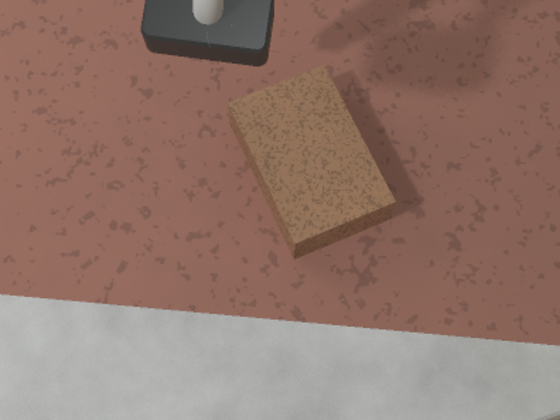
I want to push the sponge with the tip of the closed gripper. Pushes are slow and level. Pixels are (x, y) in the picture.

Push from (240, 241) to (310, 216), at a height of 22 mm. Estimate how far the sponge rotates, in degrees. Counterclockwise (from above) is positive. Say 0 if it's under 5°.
18
